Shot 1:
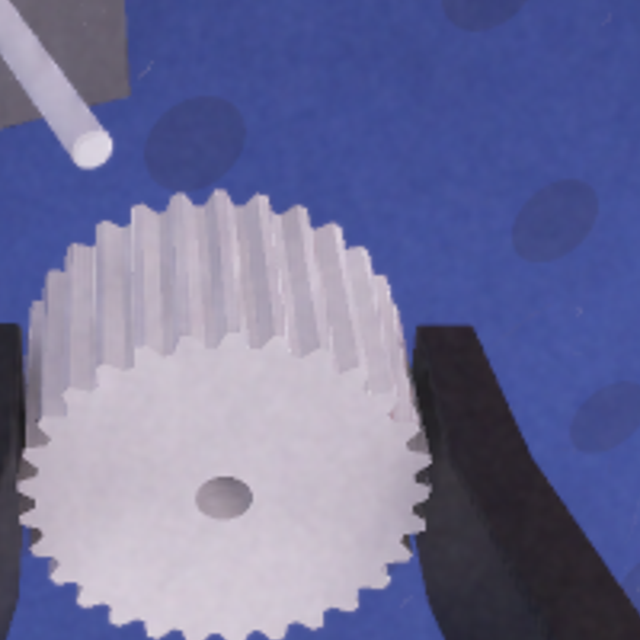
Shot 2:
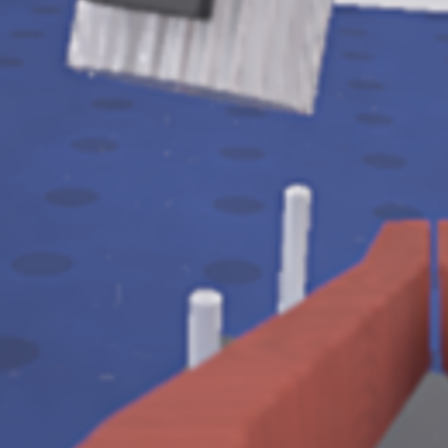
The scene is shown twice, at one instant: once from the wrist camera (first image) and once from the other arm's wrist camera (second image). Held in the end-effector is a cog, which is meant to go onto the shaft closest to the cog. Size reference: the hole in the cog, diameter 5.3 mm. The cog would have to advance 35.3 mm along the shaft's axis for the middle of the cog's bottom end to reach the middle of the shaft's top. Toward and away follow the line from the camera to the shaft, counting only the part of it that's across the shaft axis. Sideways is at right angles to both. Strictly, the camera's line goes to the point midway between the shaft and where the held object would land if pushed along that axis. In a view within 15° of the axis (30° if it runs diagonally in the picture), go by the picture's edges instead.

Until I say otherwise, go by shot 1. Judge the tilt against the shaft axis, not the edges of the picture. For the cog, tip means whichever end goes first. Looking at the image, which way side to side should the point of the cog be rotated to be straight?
Left
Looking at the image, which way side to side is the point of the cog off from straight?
Right
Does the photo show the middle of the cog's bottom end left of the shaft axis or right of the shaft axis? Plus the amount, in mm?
left, 2 mm
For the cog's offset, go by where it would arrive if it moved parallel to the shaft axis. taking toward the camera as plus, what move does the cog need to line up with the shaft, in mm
+3 mm
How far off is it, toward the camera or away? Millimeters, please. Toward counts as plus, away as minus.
-3 mm
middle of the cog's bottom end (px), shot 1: x=211, y=347
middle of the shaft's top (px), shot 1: x=93, y=151
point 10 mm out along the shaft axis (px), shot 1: x=124, y=195
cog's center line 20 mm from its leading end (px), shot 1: x=222, y=477
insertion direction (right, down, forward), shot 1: [-0.32, -0.50, 0.80]
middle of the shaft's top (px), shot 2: x=205, y=295
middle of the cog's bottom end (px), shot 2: x=191, y=90
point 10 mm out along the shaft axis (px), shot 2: x=207, y=241
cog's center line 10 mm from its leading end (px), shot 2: x=202, y=27
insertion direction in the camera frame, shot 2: [-0.09, 0.92, 0.38]
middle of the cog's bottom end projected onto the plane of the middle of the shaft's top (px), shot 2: x=187, y=291
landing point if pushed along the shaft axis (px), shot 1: x=93, y=177
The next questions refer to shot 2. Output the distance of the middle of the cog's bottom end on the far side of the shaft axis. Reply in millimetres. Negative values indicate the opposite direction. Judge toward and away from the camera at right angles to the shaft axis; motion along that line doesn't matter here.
1
